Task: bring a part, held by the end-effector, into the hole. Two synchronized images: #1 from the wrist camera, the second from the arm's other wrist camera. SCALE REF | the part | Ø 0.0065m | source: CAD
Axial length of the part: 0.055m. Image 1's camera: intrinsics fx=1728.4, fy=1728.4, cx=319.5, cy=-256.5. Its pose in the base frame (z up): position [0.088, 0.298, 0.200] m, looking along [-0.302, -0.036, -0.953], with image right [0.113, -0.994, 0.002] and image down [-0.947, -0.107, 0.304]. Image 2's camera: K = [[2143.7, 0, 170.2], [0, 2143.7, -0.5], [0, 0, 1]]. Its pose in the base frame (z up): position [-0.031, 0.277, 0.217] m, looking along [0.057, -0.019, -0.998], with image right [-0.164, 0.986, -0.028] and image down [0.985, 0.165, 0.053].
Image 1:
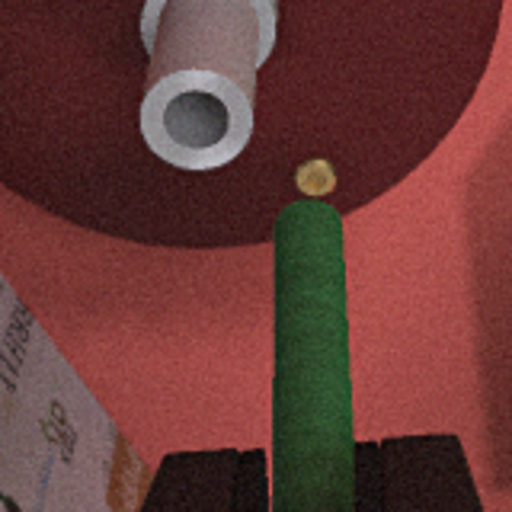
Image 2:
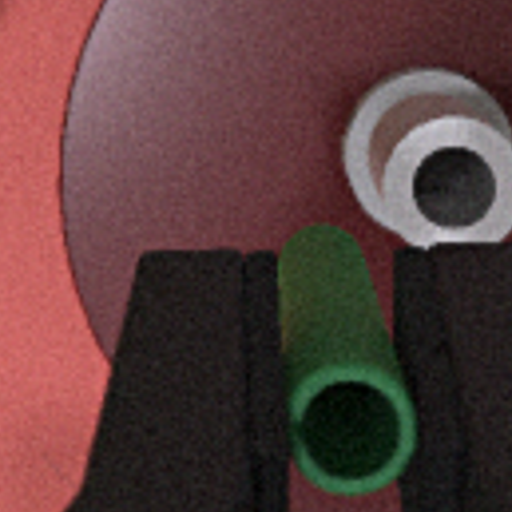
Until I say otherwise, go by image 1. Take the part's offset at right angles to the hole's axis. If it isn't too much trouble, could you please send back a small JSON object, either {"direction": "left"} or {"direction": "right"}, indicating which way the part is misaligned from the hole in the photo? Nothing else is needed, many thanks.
{"direction": "right"}
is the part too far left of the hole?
no
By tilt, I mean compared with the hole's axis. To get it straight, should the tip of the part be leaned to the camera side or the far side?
Lean it 2° to the far side.
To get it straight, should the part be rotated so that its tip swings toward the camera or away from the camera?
Away from the camera
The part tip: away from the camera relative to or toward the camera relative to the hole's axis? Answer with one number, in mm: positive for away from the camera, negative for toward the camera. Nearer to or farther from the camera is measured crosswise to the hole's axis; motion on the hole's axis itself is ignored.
-4.0
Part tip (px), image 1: x=308, y=228
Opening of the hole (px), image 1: x=196, y=119
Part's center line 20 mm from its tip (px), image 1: x=311, y=373
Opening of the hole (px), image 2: x=454, y=187
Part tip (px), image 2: x=321, y=267
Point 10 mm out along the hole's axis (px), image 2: x=466, y=205
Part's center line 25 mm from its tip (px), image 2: x=331, y=325
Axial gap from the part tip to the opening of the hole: 25.4 mm
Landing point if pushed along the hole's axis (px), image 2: x=309, y=215
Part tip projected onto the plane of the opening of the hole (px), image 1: x=309, y=94
